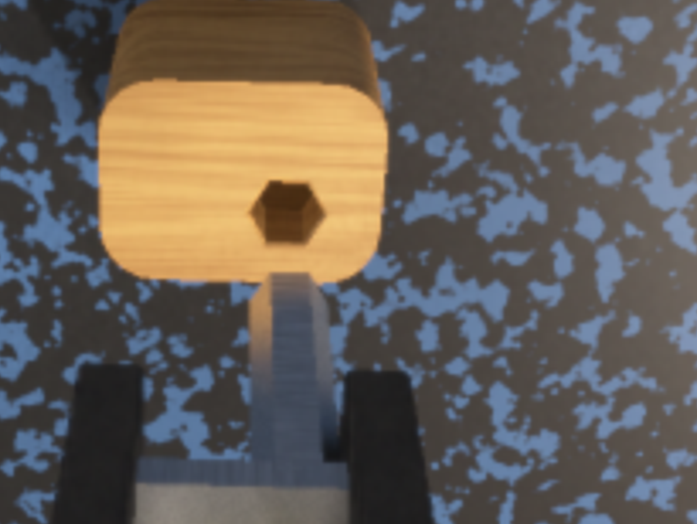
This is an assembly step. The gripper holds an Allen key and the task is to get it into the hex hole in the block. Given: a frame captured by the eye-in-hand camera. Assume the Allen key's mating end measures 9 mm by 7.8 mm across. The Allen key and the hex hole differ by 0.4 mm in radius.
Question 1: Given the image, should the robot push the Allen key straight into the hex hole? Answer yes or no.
Yes. It's lined up and straight, so push it straight in.

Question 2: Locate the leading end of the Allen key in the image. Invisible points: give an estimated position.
x=288, y=300

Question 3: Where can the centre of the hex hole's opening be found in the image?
x=286, y=213

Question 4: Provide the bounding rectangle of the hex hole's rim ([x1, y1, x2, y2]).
[250, 182, 321, 244]

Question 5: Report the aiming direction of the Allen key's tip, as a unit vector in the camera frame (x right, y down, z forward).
[0.03, -0.57, 0.82]

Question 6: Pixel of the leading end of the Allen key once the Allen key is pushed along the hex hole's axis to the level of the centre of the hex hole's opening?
x=285, y=211

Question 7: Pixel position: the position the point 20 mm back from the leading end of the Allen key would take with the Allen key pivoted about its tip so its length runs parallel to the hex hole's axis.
x=291, y=386

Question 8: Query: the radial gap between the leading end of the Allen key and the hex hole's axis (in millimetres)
0
